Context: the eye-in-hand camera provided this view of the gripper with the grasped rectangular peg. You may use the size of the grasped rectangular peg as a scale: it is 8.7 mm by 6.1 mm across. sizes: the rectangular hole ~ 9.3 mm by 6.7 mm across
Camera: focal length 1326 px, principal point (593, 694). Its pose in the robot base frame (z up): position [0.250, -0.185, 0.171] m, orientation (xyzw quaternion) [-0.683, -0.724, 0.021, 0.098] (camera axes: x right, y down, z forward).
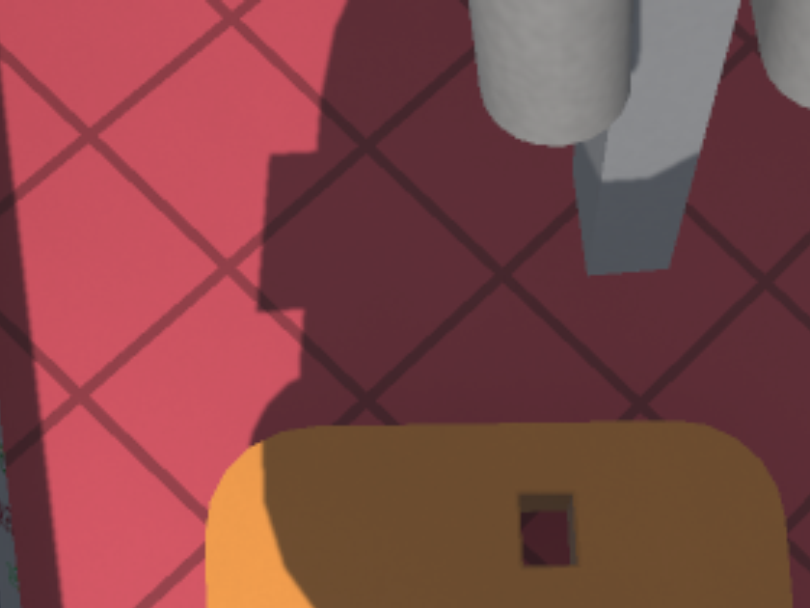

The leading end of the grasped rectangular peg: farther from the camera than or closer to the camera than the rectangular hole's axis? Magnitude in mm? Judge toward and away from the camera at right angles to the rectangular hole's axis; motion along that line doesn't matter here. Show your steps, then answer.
Tip at (620, 218), rectangular hole at (548, 528)
Gap along the axis ≈ 67.2 mm
Pushed straight in, it lands at (548, 496)
Its miss has a component of 30.5 px farther from the camera
Scale that way ≈ 7.73 px/mm
Offset = 30.5 / 7.73 = 3.9 mm
=> 3.9 mm farther
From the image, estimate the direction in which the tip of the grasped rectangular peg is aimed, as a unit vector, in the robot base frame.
[0.00, 0.04, -1.00]
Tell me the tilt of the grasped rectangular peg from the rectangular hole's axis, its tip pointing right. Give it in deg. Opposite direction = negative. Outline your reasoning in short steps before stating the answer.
Tip at (620, 218)
20 mm back along its center line: (651, 43)
If it were straight, that would be at (664, 46)
The difference has a component of 13.2 px left
At about 16.74 px/mm, that's 13.2 / 16.74 = 0.8 mm
Its top leans asin(0.8 / 20) = 2° that way, so its tip points right
=> +2
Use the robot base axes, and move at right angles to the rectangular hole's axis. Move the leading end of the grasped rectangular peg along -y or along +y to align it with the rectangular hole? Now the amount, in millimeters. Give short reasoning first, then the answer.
Move right ≈ 1.1 mm, along [0.20, 0.98, 0.00]
Move farther from the camera ≈ -3.9 mm, along [-0.98, 0.20, 0.00]
y: 1.1 × 0.98 + -3.9 × 0.2 = 0.3 mm
=> 0.3 mm +y
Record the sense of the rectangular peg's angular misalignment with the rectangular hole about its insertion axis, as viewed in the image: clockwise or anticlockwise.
anticlockwise
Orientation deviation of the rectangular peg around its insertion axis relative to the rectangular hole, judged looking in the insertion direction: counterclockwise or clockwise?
counterclockwise
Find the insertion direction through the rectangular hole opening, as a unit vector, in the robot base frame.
[0.00, 0.00, -1.00]
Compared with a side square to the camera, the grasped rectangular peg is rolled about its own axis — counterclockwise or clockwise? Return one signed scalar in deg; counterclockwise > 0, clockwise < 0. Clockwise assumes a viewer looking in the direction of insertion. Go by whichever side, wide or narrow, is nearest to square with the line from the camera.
+17
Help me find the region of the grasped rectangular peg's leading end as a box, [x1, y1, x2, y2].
[572, 161, 668, 275]
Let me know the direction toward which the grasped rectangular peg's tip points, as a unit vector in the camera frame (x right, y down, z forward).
[-0.07, 0.17, 0.98]
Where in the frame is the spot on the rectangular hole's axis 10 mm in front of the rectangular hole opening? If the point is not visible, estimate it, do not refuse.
(555, 504)
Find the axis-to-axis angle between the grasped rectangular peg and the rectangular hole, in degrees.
2
